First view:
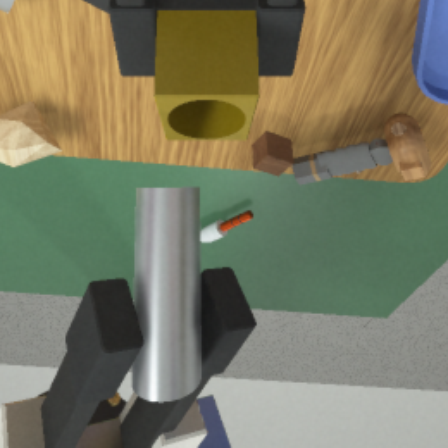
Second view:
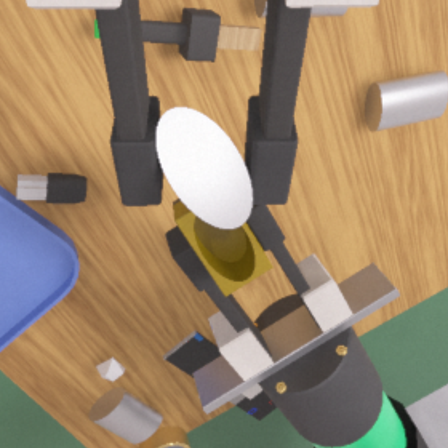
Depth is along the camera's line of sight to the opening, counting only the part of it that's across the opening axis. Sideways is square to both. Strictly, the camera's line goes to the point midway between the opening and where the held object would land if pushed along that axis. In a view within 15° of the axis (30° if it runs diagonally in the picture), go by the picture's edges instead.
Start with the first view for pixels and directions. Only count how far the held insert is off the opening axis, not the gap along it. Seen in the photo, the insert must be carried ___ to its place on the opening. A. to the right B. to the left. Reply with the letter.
A
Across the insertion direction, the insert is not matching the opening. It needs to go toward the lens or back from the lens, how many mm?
Toward the lens, 35.2 mm.
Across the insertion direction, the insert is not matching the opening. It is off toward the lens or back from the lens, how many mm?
Back from the lens, 35.2 mm.
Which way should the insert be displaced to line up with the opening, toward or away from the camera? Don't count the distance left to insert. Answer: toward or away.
toward
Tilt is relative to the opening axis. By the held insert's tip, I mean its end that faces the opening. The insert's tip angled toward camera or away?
toward
